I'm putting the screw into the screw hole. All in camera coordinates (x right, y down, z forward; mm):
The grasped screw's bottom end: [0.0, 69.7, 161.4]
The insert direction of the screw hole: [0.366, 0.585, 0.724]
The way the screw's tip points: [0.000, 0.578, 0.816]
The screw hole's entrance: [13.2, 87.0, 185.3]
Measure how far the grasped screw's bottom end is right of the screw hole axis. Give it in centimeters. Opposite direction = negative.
-0.15
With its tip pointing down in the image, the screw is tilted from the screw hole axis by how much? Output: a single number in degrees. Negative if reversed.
-4
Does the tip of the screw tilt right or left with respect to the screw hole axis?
left
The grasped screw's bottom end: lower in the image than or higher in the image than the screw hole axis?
lower
